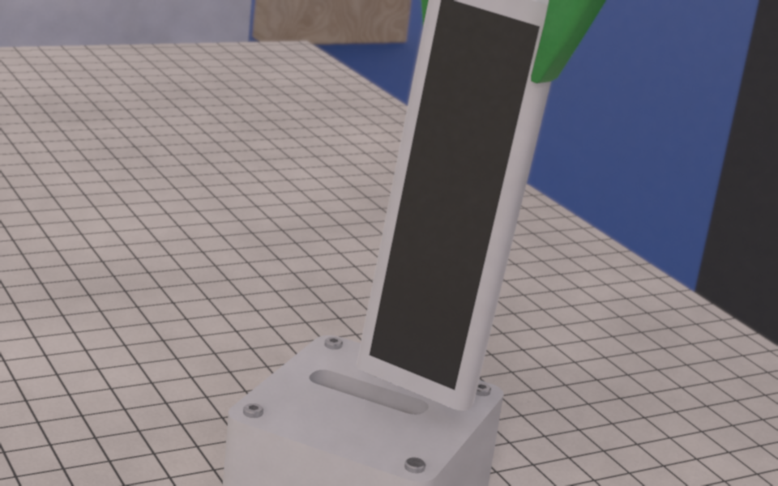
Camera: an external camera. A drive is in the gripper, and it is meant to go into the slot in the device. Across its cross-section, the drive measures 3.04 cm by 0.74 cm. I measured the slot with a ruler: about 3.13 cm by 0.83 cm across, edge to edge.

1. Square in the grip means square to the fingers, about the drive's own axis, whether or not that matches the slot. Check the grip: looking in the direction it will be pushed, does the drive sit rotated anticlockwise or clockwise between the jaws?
It sits rotated anticlockwise between the jaws.
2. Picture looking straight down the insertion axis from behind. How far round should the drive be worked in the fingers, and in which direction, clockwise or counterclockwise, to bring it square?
19° clockwise
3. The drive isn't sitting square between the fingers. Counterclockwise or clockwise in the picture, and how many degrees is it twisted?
Counterclockwise, 19°
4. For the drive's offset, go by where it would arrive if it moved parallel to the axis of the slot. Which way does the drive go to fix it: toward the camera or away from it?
Away from the camera, 5 mm.
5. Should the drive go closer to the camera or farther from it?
Farther
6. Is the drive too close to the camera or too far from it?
Too close
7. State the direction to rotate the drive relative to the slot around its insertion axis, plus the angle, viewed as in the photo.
counterclockwise, 2°
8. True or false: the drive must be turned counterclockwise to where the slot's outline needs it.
True
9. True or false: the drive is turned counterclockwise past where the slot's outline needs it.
False
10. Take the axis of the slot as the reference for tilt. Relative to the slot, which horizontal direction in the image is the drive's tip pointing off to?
Left
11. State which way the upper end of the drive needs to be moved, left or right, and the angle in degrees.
Left, 4 degrees
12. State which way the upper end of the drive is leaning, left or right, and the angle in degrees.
Right, 4 degrees
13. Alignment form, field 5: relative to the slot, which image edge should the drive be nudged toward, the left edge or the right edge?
Left edge
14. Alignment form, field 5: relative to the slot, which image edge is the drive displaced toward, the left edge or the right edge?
Right edge
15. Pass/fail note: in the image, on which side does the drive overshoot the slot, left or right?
Right
